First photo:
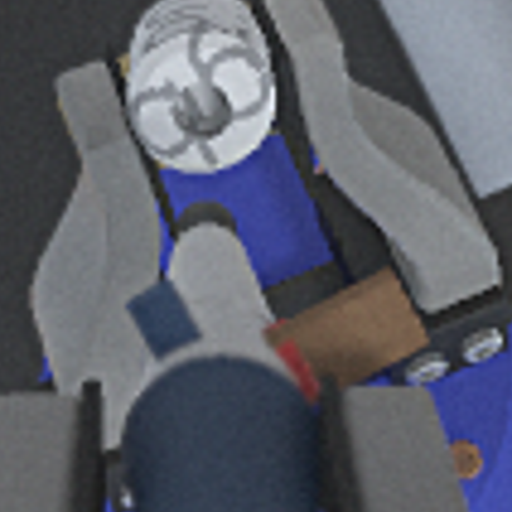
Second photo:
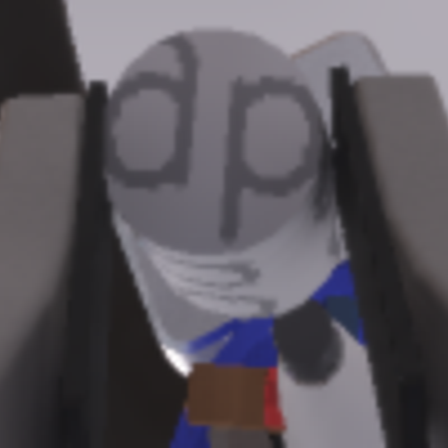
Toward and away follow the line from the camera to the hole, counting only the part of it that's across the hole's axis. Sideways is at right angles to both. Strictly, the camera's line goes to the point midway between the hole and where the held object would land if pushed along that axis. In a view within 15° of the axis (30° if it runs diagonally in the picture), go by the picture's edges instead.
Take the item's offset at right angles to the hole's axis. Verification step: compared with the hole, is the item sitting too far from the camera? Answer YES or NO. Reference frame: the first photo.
YES

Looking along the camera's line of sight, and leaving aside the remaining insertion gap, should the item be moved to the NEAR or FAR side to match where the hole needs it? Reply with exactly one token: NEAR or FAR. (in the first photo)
NEAR

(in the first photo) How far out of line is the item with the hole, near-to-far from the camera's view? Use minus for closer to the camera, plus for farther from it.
+1.7 mm
